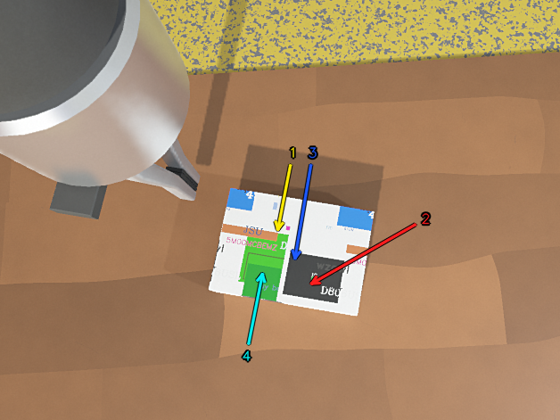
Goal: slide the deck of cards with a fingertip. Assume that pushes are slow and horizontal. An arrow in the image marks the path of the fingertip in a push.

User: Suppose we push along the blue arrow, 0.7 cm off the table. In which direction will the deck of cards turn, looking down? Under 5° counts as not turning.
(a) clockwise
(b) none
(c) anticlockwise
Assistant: b
